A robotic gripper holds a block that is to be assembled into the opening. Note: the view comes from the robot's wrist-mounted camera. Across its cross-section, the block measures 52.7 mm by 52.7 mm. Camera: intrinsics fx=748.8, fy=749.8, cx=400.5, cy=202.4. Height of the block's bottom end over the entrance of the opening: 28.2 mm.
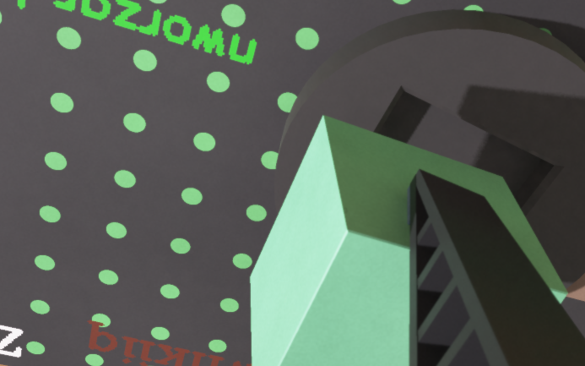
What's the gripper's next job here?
Swing the block's tail end 9 degrees left, pivoting on its leading end. Twist it 3 degrees clockwise, as seen from its tail end. Shift the block 19 mm right and 11 mm away from the camera. Then push it straight in.
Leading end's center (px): (375, 226)
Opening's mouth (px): (436, 198)
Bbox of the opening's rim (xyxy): [323, 93, 555, 286]
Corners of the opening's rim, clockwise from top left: (404, 93), (555, 168), (464, 286), (323, 227)
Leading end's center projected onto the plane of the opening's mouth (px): (375, 172)
